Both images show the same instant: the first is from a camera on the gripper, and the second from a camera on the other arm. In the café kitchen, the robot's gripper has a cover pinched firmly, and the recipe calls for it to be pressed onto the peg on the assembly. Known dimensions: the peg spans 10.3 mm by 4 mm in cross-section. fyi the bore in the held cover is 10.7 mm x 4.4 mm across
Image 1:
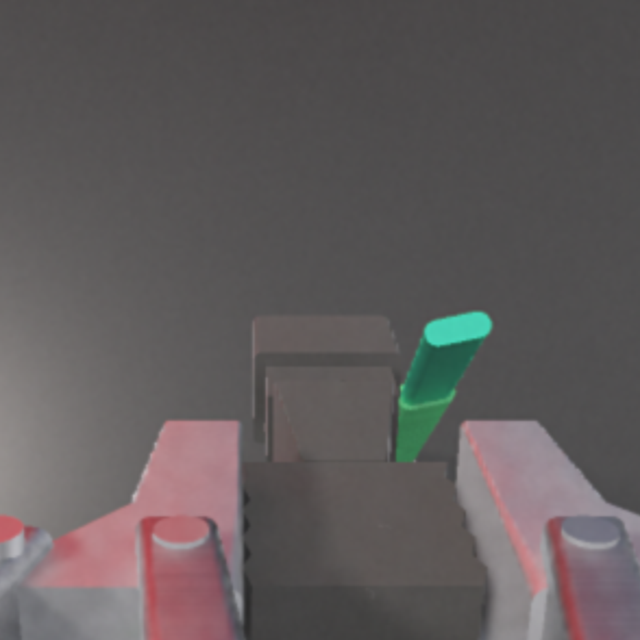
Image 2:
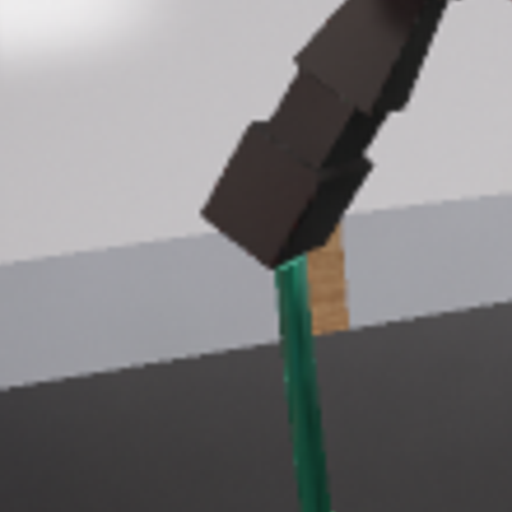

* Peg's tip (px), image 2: (290, 258)
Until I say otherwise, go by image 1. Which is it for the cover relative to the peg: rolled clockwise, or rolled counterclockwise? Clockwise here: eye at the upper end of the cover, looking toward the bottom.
Clockwise
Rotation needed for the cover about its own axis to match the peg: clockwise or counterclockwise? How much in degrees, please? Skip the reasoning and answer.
Counterclockwise, 13°
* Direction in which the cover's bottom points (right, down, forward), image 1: [0.00, -0.37, 0.93]
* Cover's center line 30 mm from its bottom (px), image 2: (370, 53)
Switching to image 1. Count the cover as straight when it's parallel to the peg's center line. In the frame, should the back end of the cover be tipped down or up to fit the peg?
up
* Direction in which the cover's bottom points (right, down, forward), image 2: [-0.54, 0.79, 0.30]
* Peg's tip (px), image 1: (457, 328)
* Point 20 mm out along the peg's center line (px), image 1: (476, 291)
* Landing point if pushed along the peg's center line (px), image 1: (319, 372)
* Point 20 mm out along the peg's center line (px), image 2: (280, 139)
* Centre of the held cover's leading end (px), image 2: (264, 231)
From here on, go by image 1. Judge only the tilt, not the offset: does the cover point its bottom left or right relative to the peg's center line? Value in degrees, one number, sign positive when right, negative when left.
-3
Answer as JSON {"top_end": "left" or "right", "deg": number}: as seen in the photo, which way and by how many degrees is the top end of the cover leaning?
{"top_end": "right", "deg": 3}
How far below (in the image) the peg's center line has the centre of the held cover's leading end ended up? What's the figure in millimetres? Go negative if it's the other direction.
6.7
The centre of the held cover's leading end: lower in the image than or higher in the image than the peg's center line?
Lower
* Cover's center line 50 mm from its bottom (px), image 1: (350, 531)
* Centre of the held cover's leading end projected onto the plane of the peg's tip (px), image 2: (270, 297)
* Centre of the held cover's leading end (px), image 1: (319, 358)
